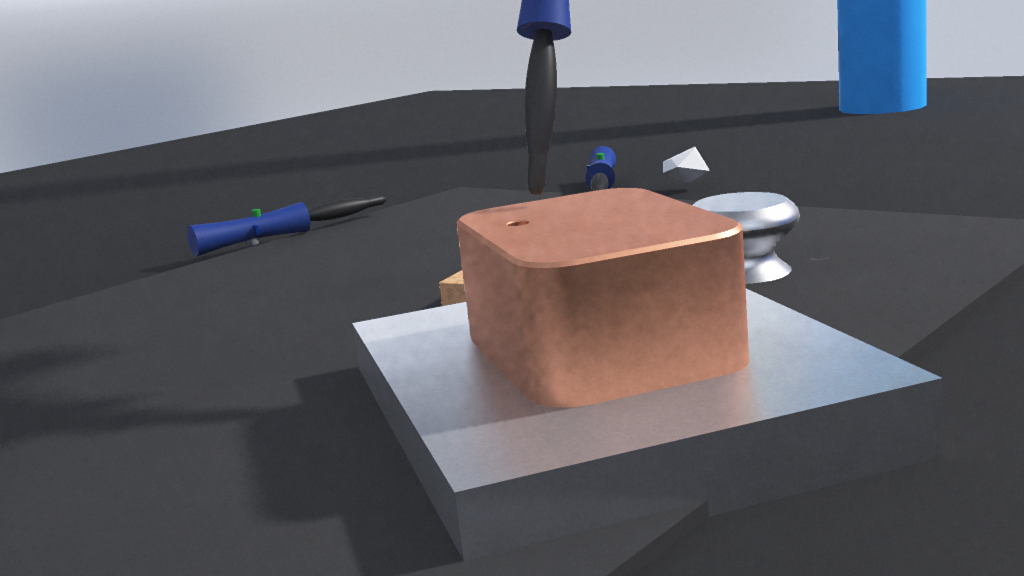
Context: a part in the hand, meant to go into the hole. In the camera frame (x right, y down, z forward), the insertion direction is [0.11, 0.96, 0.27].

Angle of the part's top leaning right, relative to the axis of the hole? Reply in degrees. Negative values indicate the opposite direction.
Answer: 9

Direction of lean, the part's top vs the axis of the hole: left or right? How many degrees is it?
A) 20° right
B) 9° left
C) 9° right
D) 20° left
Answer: C

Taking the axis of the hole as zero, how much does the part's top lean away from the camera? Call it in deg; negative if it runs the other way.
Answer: 22

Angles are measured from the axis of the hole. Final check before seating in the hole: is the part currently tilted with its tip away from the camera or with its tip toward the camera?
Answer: It is tilted with its tip 22° toward the camera.

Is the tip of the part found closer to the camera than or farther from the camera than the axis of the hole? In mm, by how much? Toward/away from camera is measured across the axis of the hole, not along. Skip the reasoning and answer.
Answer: 14.8 mm farther

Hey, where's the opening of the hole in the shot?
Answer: [517, 223]

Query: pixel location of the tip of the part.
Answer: [536, 193]

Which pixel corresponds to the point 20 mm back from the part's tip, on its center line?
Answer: [540, 99]

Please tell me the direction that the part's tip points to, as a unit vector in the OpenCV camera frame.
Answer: [-0.05, 0.99, -0.12]

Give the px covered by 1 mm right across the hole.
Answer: 5.2

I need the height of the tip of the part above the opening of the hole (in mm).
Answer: 2.7

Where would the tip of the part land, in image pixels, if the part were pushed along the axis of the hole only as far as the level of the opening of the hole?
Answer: [537, 206]

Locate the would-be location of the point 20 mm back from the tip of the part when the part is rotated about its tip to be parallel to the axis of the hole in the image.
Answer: [526, 95]

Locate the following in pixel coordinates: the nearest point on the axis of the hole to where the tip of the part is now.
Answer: [516, 209]

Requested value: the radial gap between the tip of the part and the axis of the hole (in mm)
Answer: 15.4
